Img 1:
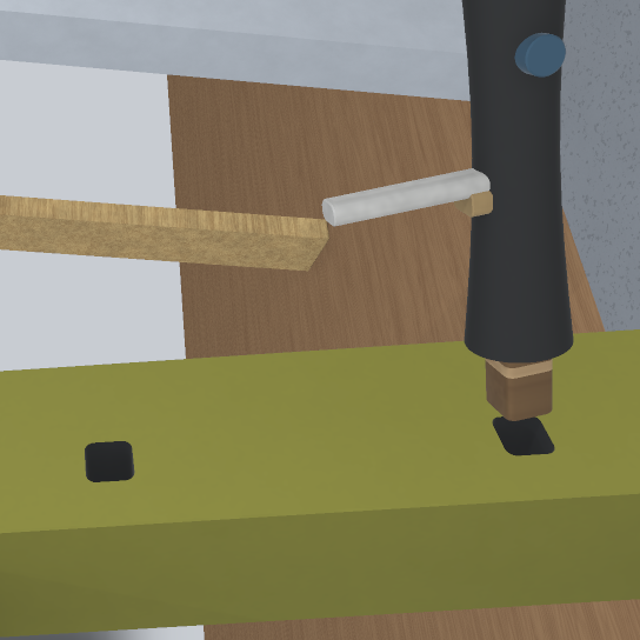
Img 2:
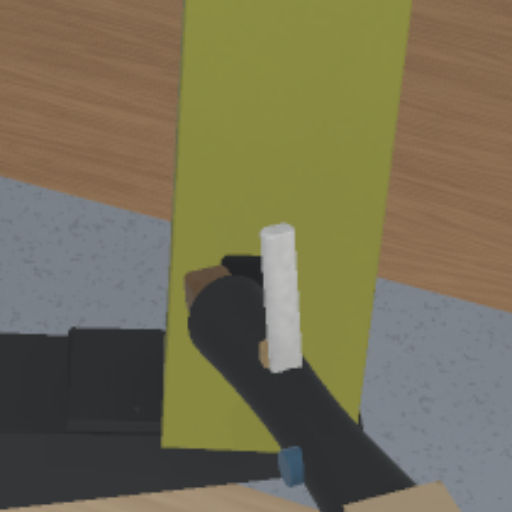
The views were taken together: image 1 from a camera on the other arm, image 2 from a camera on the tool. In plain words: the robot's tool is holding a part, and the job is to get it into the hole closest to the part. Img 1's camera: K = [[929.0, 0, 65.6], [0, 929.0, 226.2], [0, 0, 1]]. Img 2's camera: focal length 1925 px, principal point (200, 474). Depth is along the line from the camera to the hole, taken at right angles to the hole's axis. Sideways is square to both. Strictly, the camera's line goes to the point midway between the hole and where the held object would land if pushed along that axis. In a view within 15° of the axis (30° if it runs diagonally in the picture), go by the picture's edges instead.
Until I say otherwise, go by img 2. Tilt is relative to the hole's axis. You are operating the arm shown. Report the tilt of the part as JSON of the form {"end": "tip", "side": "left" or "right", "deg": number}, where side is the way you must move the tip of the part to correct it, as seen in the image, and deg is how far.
{"end": "tip", "side": "right", "deg": 19}

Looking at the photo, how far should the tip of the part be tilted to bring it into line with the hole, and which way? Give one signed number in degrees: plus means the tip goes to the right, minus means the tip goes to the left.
19°

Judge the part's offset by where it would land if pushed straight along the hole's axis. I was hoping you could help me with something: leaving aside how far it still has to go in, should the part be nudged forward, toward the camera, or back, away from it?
back

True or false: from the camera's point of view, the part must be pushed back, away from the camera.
True

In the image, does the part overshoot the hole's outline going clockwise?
No.

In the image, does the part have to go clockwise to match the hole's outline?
Yes.

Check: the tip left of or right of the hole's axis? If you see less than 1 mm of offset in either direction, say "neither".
left

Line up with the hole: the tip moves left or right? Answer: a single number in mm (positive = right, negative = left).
3

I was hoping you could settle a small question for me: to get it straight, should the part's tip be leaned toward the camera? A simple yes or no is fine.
Yes

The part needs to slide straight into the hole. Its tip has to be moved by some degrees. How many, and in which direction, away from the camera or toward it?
5 degrees, toward the camera.

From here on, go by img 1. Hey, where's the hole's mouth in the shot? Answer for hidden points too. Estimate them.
(523, 435)

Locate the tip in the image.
(518, 405)

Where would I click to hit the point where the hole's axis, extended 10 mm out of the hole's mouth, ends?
(554, 350)

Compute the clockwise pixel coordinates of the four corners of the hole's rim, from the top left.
(489, 417), (537, 414), (558, 453), (508, 456)

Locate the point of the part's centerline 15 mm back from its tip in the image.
(516, 218)

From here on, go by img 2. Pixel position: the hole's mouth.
(243, 275)

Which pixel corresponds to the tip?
(205, 287)

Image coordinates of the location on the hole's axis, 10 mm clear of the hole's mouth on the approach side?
(245, 342)

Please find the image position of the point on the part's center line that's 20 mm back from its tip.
(296, 408)

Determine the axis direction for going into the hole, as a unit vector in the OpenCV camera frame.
[0.00, -0.61, 0.80]

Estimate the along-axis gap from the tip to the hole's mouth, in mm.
8

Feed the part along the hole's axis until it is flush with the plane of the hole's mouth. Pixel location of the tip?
(205, 236)

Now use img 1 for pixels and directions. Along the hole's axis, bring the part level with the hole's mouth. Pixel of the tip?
(495, 471)
